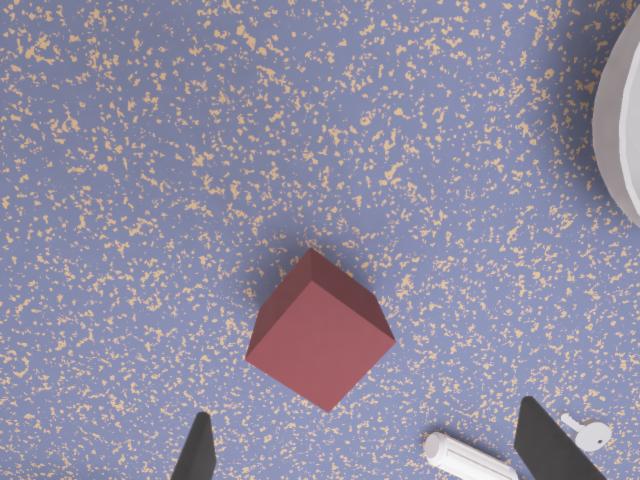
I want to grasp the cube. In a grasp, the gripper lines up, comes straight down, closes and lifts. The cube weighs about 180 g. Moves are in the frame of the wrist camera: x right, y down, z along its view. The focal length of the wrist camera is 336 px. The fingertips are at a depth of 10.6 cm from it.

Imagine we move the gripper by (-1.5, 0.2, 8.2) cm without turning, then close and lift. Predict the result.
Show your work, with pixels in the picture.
Open fingertips: (234, 353) and (404, 345)
Their height above the table: 5.2 cm
Way in: clear.
The fingers overlap it by 0.6 cm from their tips.
Width at the pads: 8.1 cm
Once gripped, the pads press on it head-on.
Weight: about 180 g
Center of mass: (318, 323), 0.2 cm horizontally from the middle of where it's gripped
The pads can hold that.
Answer: It's held firmly, and lifts cleanly.

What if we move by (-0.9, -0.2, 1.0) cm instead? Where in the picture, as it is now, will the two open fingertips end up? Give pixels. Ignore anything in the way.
(197, 411) and (471, 398)
